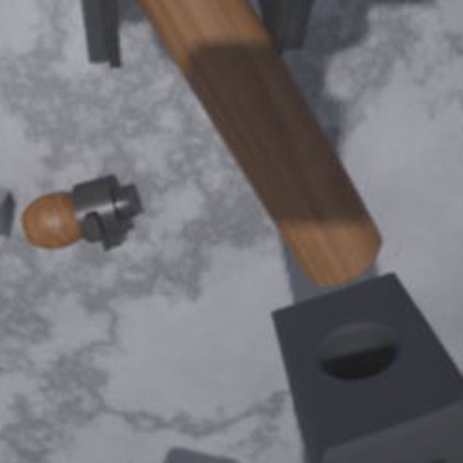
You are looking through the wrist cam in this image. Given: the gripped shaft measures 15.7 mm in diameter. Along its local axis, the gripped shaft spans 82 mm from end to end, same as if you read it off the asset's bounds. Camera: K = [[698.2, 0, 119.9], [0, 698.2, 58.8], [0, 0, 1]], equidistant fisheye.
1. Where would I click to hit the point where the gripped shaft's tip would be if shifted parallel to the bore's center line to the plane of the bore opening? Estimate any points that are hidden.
[364, 366]
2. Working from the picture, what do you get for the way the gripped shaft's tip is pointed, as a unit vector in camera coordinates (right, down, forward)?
[0.53, 0.84, 0.13]
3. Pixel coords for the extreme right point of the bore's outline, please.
[395, 342]
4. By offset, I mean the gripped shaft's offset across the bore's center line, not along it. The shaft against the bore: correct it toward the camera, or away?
away
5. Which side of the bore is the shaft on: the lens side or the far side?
the lens side
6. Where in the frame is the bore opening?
[357, 350]
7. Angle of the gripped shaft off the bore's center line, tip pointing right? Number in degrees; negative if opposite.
16
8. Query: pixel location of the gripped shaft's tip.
[347, 262]
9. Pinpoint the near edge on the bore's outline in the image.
[361, 375]
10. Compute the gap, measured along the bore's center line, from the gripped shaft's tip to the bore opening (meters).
0.0267 m
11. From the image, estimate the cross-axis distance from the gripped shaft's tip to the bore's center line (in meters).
0.0056 m
